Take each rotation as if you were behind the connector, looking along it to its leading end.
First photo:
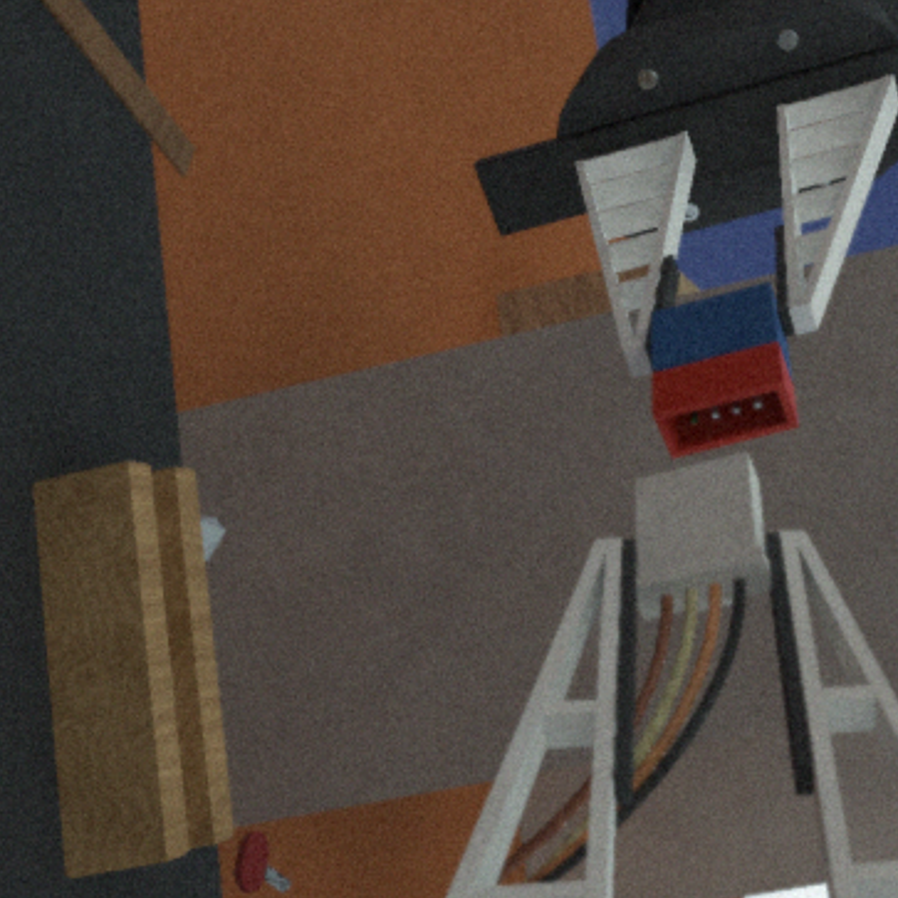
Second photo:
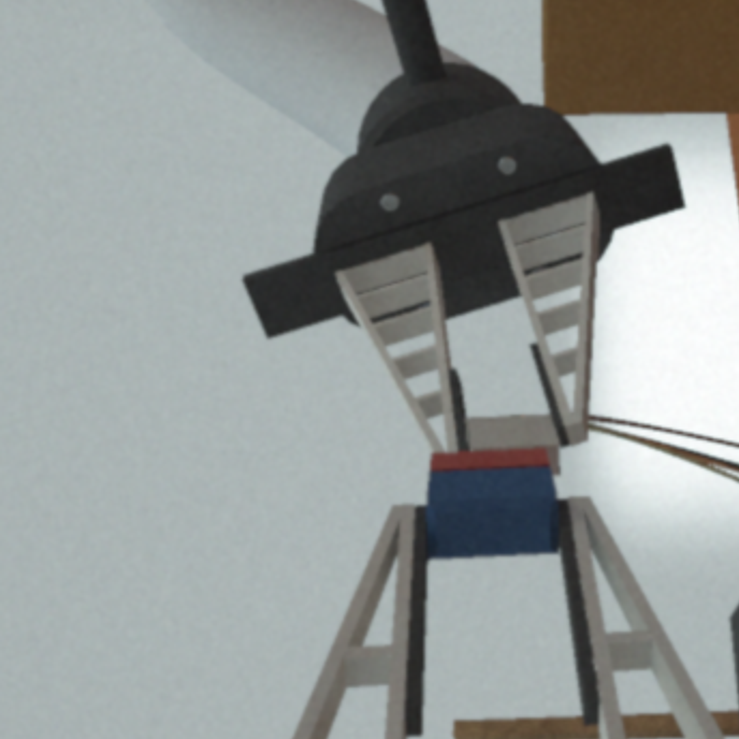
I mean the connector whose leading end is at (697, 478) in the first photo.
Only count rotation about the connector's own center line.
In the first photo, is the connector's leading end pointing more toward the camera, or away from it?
away
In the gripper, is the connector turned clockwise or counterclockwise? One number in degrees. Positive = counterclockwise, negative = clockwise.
+15.9
